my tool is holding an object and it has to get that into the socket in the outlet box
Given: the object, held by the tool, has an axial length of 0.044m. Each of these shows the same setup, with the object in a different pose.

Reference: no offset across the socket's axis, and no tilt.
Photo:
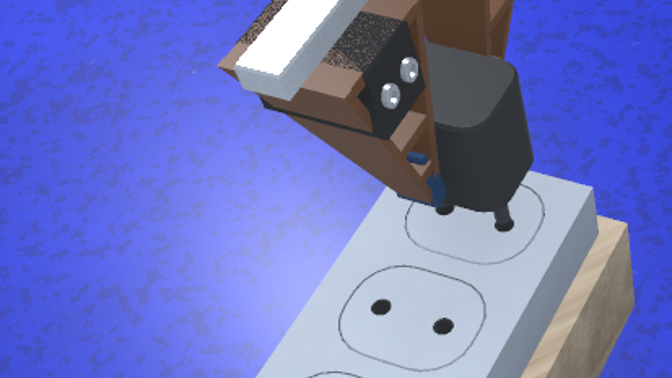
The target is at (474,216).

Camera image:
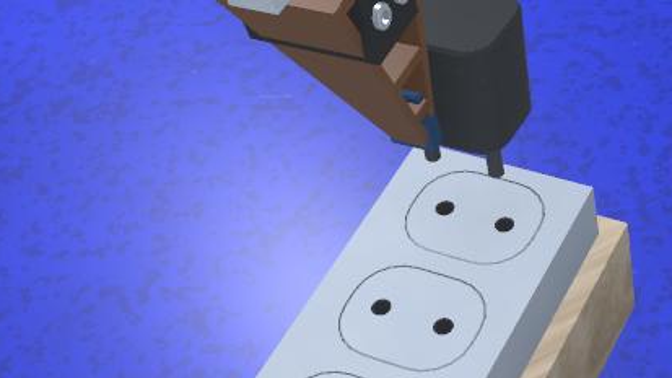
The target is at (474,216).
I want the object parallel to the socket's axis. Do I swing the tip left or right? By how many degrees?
4.4° right
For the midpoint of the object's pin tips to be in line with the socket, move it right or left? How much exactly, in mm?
1.1 mm left

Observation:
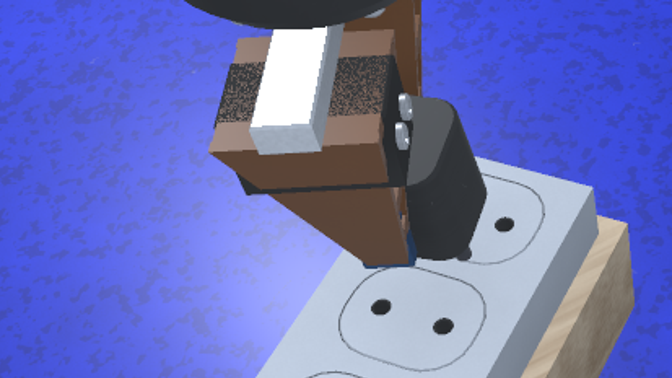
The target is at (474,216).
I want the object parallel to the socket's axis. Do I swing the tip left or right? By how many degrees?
4.9° left
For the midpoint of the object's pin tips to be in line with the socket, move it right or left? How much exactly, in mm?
14.0 mm right

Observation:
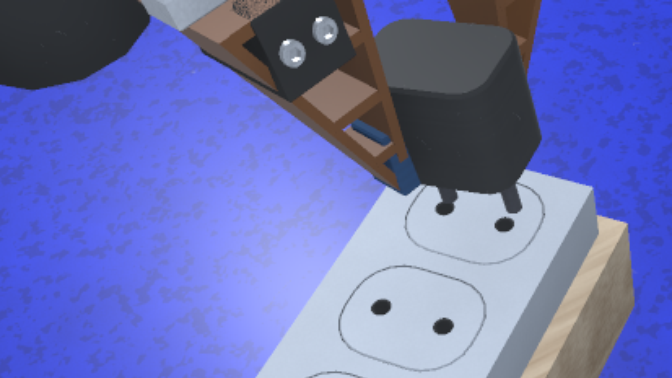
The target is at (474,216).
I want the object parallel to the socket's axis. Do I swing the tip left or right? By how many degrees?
3.2° left
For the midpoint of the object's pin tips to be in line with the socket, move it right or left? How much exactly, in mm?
2.9 mm left

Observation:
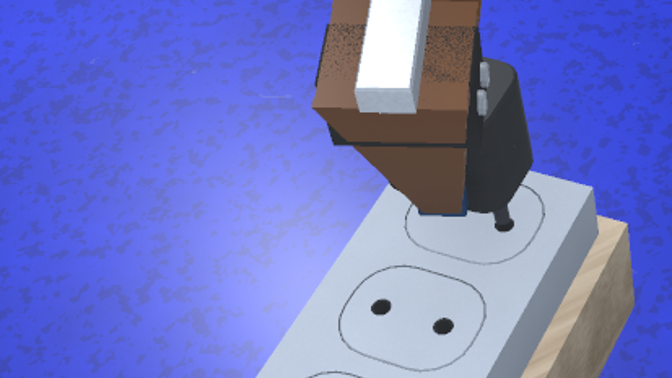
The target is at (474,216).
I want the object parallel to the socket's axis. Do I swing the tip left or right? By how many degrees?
0.0°
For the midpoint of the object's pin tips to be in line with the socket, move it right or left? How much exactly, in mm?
0.1 mm right

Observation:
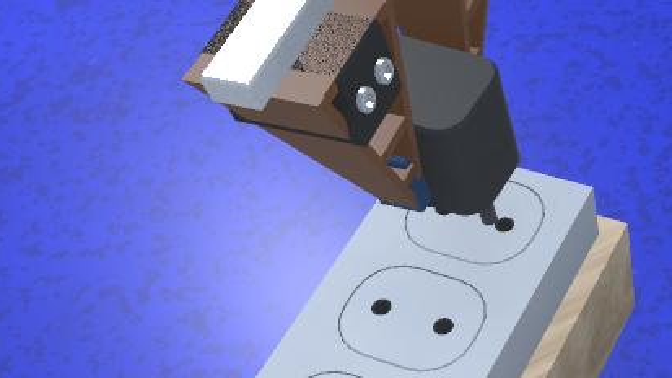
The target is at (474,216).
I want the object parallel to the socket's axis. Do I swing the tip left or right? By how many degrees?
2.0° left
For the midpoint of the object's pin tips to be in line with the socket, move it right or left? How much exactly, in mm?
3.5 mm right

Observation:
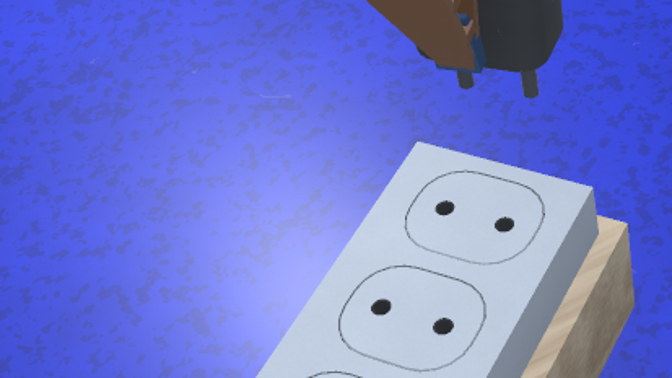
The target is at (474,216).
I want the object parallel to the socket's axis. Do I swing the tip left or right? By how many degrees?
2.9° right
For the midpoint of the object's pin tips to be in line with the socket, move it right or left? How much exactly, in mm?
15.0 mm left

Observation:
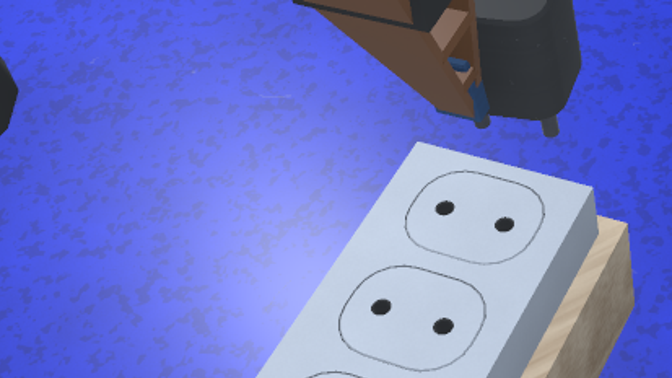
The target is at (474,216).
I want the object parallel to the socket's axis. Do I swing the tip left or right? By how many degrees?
1.9° left
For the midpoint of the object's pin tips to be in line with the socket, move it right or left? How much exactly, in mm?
16.8 mm left
